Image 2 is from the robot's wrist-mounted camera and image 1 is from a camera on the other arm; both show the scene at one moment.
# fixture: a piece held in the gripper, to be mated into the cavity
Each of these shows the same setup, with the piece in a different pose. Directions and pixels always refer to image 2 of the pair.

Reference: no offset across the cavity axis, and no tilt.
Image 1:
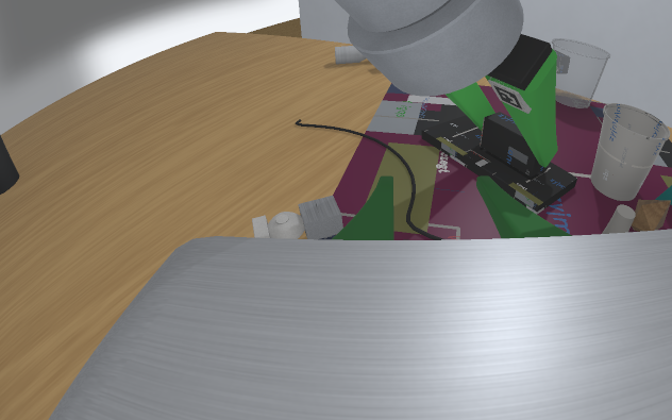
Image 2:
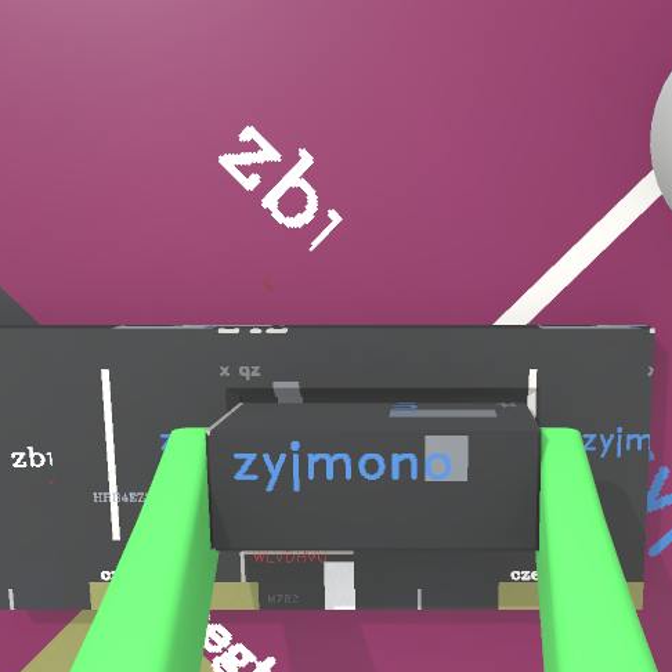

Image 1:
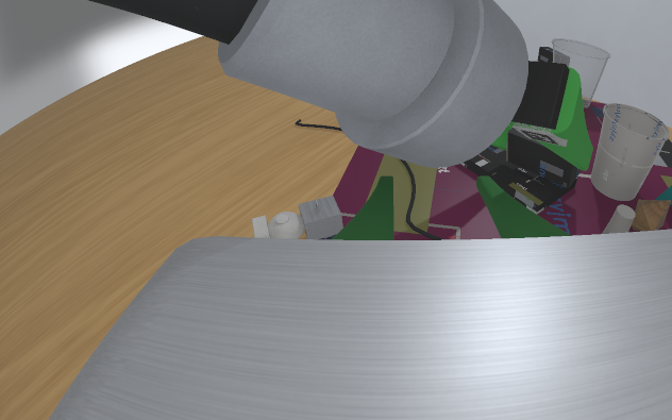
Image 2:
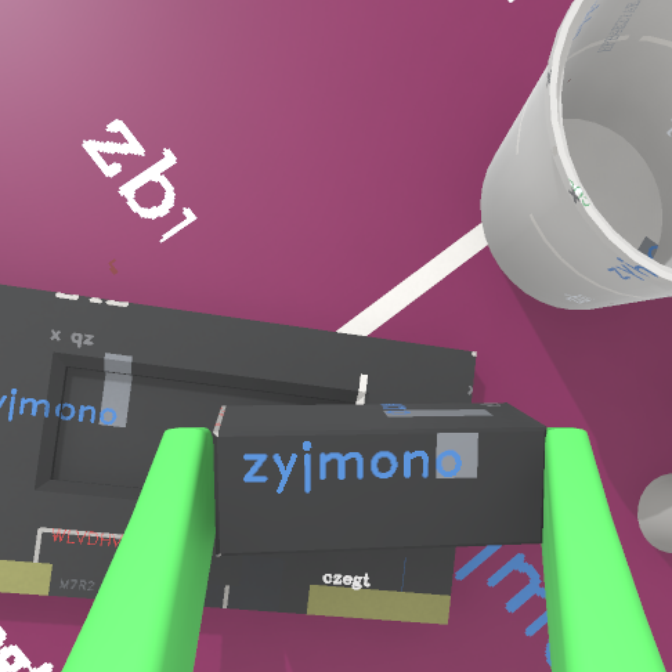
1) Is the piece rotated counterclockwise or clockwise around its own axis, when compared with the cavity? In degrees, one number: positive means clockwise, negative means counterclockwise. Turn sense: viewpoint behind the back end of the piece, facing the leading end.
-8
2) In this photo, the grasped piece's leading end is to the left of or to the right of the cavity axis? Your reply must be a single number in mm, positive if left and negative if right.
-27
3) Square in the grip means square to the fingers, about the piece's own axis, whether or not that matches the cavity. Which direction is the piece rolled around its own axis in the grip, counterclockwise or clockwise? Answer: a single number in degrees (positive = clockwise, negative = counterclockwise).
1
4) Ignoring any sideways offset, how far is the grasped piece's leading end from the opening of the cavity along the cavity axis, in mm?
7 mm

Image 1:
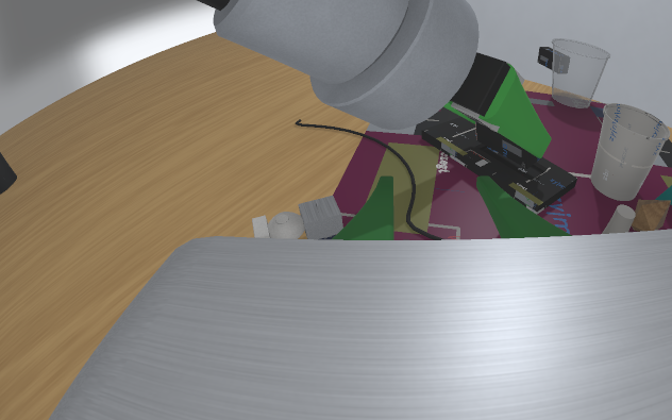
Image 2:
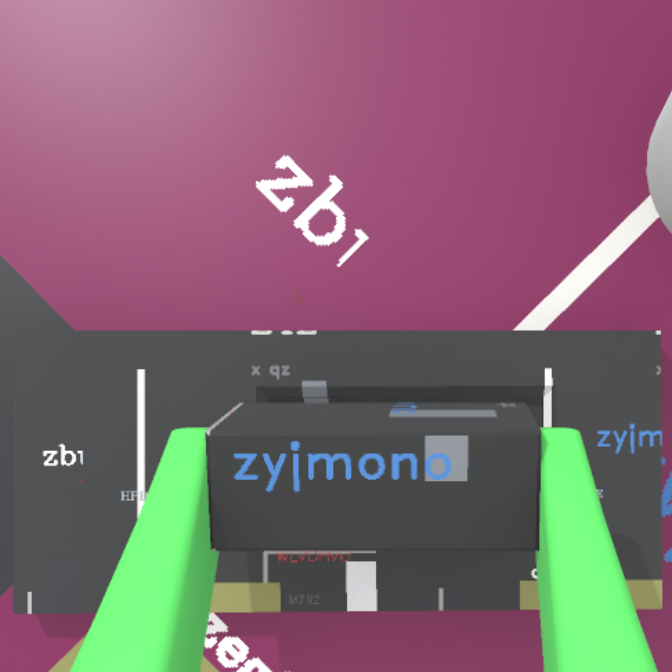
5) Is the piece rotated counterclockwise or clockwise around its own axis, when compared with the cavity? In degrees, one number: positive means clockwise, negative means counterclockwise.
0
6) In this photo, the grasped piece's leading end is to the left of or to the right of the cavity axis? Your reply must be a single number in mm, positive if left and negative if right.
4
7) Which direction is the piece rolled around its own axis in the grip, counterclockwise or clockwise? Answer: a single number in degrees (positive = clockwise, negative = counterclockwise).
0
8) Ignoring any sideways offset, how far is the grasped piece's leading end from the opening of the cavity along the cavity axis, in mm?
6 mm
